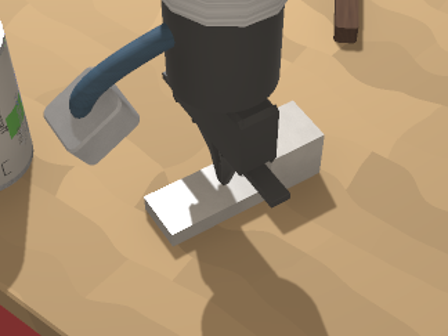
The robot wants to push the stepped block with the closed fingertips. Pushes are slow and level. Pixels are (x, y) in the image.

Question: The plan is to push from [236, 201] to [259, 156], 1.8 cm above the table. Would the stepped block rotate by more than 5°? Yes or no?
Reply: No
